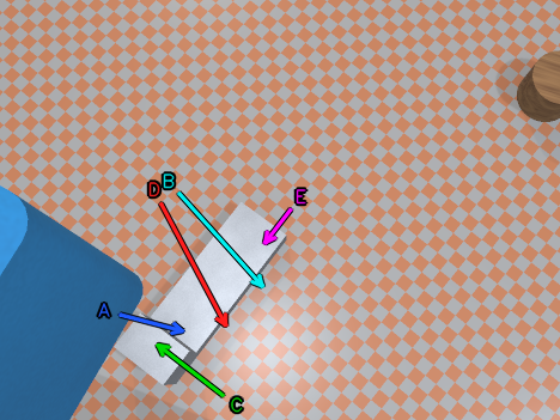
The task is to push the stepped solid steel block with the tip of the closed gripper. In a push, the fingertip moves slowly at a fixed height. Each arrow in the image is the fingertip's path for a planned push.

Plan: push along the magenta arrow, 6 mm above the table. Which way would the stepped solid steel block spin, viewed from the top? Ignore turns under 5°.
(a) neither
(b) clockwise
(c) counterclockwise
a
